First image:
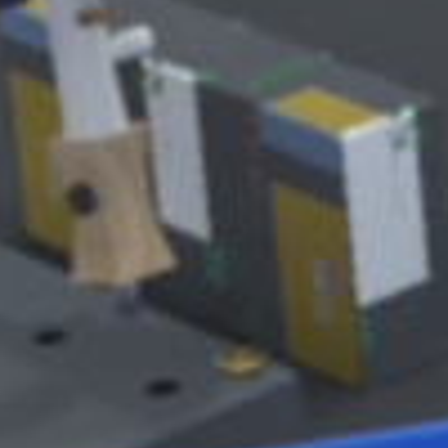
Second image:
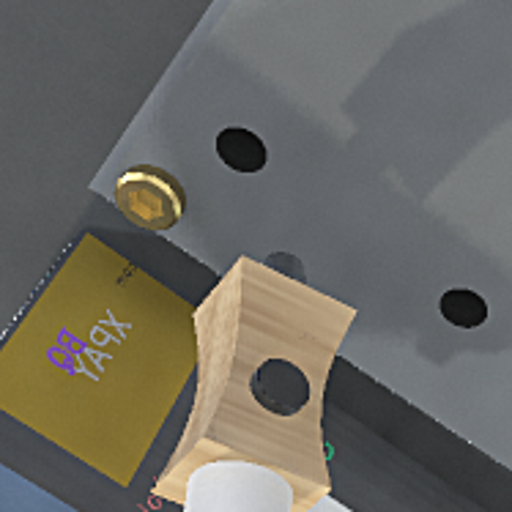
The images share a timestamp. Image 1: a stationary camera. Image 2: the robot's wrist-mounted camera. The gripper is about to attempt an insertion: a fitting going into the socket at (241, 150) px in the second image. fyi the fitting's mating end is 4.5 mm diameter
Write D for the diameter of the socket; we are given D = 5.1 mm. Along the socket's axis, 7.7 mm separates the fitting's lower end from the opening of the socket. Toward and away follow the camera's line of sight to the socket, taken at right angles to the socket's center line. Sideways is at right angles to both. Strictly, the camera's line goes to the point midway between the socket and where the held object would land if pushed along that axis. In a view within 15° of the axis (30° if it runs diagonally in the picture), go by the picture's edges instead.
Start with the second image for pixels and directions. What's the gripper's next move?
Swing the fitting's back end 13° left and 5° to the near side, pivoting on its leading end. Shift the fitting 9 mm left and 3 mm to the near side. Then guide it straight in.

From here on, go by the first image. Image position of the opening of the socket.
[163, 388]

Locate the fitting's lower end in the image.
[132, 314]

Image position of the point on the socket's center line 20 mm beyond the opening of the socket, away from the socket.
[149, 256]

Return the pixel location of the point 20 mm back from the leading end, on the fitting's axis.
[105, 176]

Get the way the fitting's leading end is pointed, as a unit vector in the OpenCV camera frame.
[0.19, 0.98, 0.01]

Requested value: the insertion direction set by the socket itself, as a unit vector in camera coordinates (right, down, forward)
[0.09, 0.97, 0.22]

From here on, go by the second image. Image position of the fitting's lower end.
[284, 266]

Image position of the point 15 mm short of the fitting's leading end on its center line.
[260, 387]

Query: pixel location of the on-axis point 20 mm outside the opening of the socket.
[165, 270]

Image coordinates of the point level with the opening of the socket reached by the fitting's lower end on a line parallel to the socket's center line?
[307, 221]

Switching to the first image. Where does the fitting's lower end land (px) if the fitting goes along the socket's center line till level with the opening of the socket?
[137, 364]

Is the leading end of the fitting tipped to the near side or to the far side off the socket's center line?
Near side
